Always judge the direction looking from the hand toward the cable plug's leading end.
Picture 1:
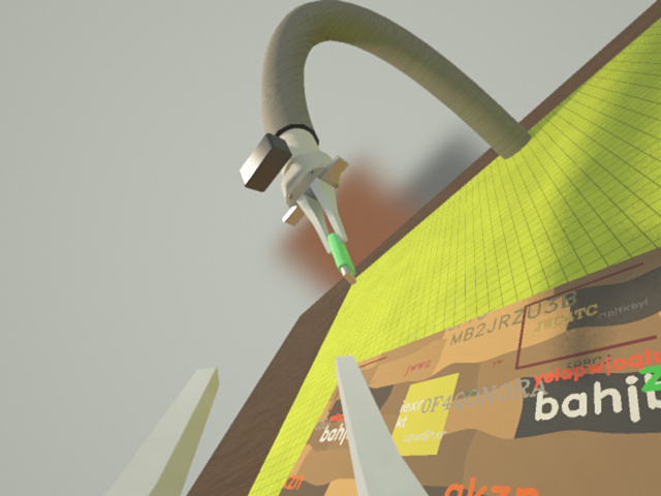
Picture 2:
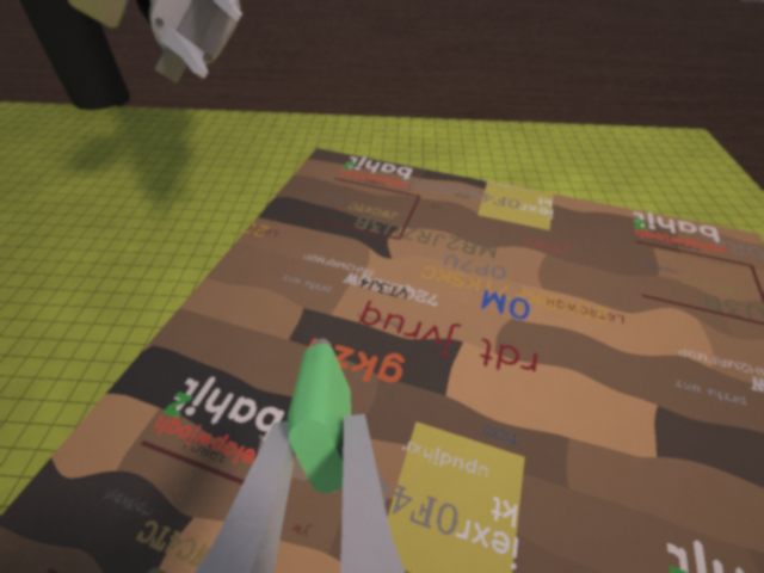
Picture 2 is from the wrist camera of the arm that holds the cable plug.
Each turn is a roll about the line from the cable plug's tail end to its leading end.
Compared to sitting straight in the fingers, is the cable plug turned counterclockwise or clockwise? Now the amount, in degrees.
counterclockwise, 18°
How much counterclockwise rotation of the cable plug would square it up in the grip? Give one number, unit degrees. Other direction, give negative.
-18
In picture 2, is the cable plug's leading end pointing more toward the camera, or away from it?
away
